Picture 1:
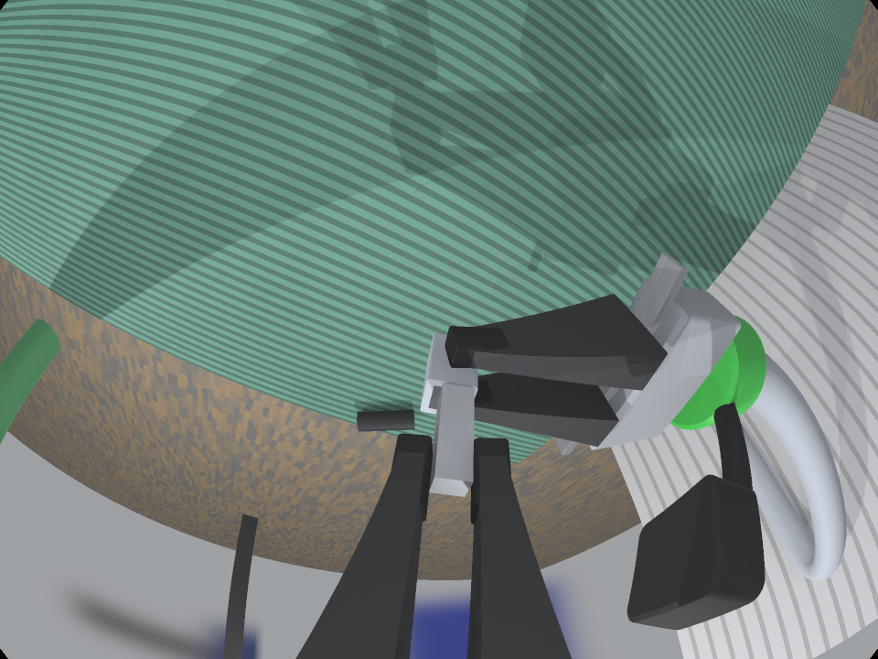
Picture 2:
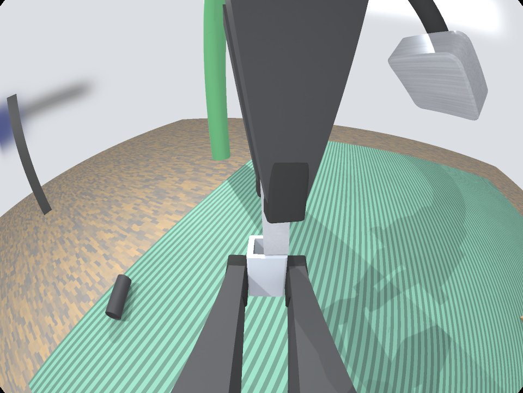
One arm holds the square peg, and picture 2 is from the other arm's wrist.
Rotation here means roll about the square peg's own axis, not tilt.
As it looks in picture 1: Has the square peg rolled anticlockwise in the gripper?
No
